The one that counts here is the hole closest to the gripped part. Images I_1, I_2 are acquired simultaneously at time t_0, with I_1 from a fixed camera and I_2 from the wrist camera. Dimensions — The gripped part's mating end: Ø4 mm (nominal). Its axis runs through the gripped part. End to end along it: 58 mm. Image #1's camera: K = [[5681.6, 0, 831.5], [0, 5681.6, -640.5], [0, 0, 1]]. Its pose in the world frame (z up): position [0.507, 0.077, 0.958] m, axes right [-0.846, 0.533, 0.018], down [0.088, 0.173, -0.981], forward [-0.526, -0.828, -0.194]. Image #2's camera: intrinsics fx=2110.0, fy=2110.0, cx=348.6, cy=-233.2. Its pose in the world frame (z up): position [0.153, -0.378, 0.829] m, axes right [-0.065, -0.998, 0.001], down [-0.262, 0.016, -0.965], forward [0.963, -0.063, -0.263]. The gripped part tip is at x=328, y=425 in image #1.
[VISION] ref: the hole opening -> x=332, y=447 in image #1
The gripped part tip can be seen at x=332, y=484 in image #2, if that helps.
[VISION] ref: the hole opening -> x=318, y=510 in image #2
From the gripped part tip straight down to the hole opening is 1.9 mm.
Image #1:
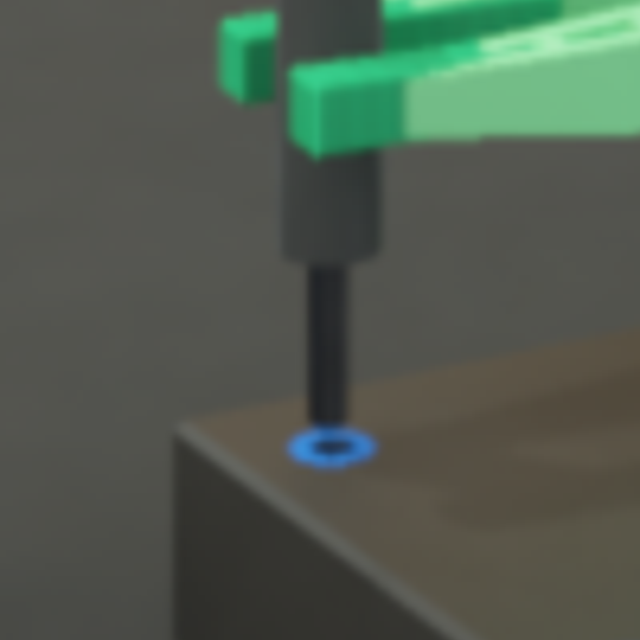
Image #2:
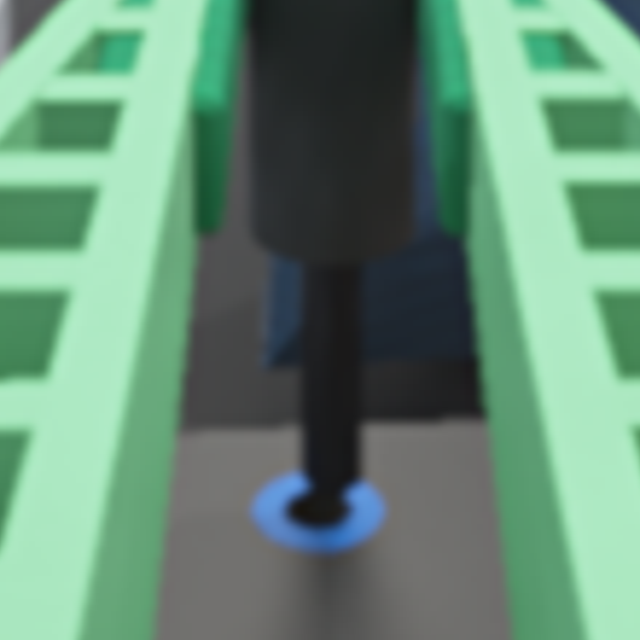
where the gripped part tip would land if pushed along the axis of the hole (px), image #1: x=328, y=444
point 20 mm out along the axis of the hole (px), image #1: x=332, y=250
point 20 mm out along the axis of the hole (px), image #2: x=317, y=223
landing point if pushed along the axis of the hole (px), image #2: x=332, y=510
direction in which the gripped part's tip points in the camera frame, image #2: [0.00, 0.96, 0.26]
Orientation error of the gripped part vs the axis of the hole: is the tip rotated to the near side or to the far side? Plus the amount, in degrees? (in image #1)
0.0°
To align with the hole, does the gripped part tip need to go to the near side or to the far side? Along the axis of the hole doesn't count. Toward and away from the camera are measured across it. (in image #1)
near side
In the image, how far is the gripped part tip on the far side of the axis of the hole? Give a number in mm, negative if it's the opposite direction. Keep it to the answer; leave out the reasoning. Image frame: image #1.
0.8
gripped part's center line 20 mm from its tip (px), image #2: x=332, y=194
